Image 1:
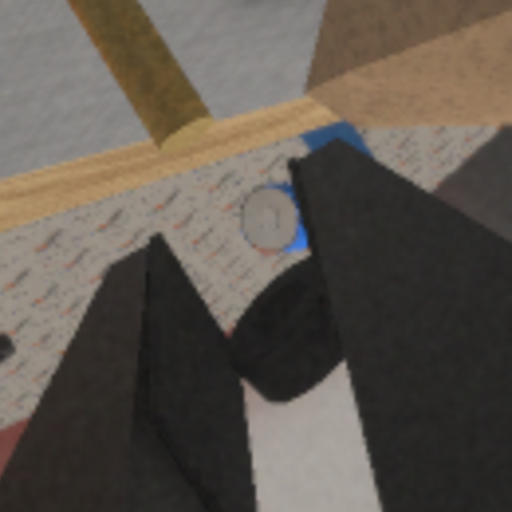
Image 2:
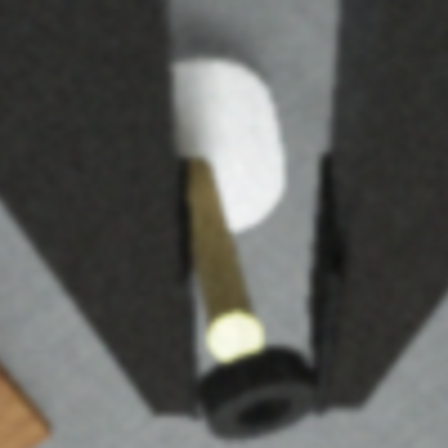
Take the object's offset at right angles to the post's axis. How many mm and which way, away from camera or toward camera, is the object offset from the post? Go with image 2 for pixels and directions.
7.6 mm toward the camera.
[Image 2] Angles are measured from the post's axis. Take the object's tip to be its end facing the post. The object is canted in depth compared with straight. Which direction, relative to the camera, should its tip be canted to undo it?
Away from the camera
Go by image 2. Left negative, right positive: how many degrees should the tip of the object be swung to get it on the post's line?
4°
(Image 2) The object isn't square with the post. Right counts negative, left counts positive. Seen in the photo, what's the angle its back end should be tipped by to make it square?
4°
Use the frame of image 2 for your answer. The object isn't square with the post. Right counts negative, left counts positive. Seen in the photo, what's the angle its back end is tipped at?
-4°
